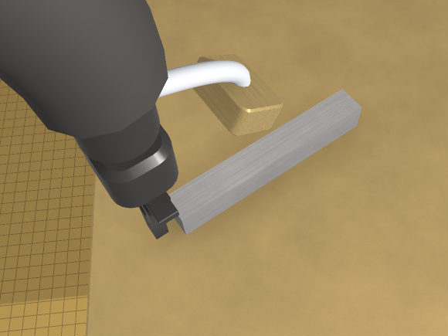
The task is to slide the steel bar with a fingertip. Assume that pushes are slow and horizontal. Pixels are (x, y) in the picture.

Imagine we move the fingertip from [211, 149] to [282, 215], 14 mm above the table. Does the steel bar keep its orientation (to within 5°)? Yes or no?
No
